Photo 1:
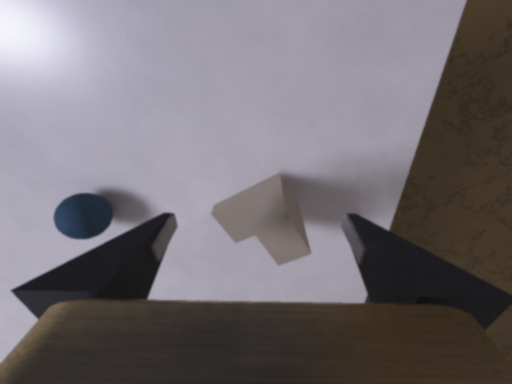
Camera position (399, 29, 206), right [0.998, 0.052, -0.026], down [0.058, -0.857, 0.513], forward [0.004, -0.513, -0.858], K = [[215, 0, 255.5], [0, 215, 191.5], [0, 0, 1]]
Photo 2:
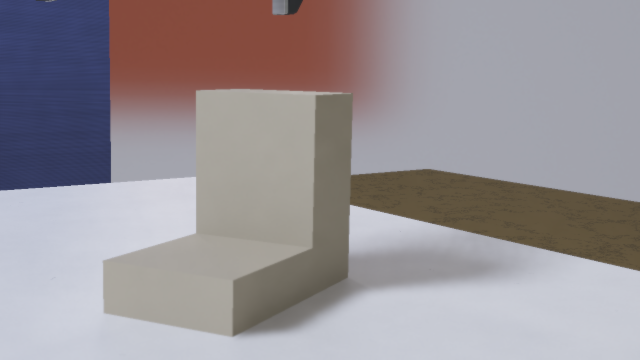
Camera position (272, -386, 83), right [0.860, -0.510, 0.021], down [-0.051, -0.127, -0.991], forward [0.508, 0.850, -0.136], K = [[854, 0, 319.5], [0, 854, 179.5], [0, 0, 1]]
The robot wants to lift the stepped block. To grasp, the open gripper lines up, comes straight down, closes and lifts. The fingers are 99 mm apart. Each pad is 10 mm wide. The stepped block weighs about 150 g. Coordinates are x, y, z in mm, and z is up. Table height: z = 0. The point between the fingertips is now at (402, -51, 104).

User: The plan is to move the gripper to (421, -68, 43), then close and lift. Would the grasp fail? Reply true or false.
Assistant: true

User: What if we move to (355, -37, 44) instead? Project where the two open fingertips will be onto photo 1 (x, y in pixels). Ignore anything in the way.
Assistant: (141, 155) and (263, 155)

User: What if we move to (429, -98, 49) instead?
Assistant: (232, 224) and (339, 224)

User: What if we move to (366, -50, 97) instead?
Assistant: (124, 206) and (281, 207)

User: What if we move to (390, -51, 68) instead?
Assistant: (177, 187) and (311, 187)

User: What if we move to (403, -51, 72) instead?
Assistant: (193, 192) and (330, 192)

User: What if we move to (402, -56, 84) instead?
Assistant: (187, 206) and (330, 206)

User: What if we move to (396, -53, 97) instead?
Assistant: (172, 213) and (328, 214)
